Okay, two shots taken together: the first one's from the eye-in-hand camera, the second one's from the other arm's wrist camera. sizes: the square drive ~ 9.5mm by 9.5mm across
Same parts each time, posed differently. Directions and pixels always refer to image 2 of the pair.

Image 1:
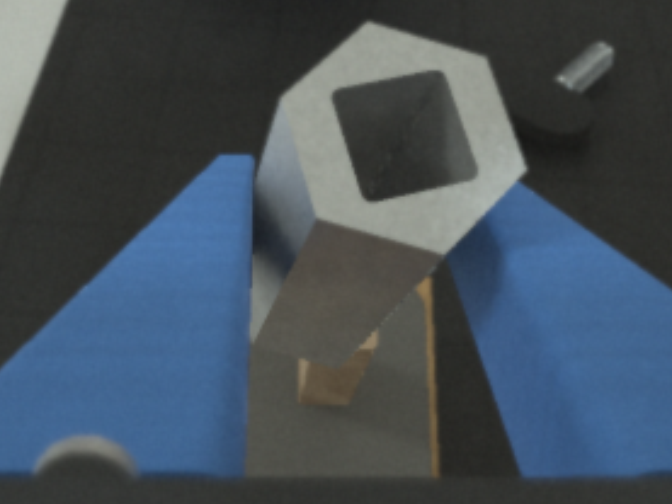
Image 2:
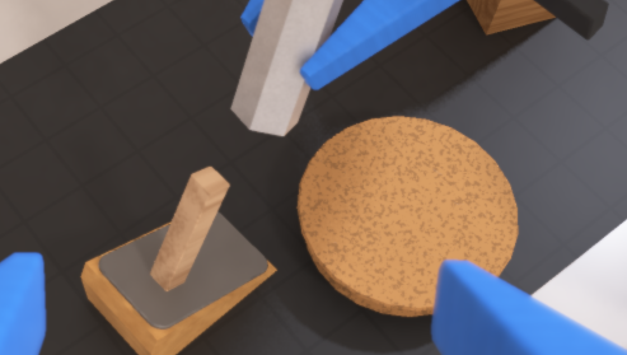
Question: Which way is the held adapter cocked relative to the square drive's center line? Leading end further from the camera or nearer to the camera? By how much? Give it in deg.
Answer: Nearer, 3°
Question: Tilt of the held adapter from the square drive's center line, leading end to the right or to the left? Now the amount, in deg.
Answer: Right, 5°
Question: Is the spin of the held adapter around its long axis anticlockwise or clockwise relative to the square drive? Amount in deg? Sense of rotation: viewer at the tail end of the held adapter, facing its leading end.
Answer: Anticlockwise, 16°
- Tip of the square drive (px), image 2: [210, 179]

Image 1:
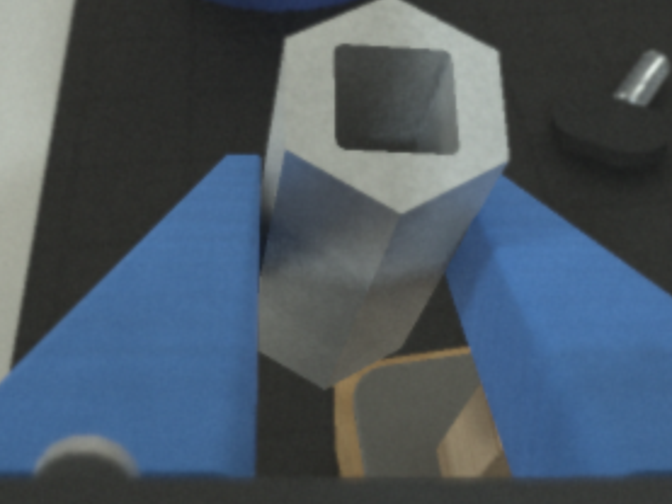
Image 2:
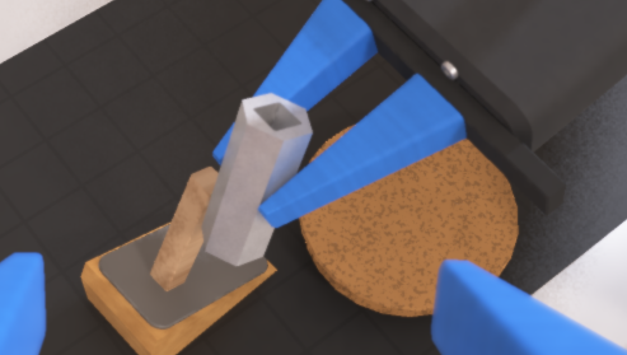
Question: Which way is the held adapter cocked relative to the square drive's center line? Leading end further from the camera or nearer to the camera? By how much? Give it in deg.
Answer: Nearer, 1°
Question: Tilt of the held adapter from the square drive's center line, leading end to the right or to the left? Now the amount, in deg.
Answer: Right, 5°
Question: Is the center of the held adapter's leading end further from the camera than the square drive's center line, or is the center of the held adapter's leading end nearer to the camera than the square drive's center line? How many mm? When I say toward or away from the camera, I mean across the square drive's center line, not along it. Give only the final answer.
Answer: Nearer, 23.1 mm
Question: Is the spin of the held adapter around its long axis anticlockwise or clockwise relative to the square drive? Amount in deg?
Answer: Clockwise, 9°
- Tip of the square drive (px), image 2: [210, 179]

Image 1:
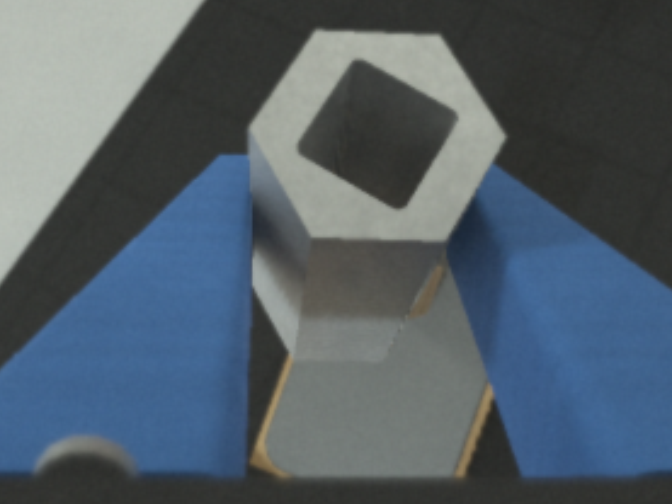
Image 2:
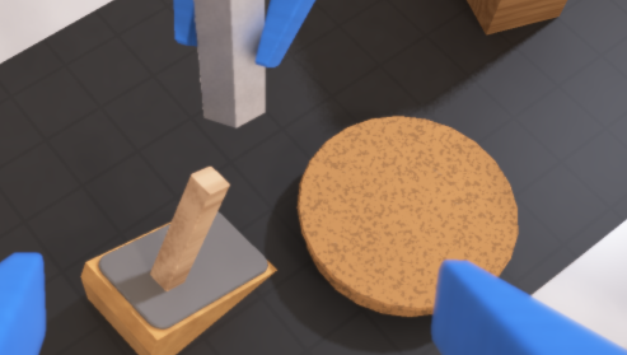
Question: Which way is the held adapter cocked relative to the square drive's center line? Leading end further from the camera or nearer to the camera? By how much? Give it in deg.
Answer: Further, 14°
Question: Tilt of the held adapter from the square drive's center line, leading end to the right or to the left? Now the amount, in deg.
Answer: Right, 18°
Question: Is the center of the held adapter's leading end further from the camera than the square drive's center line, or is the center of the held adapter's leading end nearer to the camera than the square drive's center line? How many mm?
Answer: Further, 0.1 mm
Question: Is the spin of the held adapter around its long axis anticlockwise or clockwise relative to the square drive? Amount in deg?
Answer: Clockwise, 9°
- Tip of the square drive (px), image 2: [210, 179]
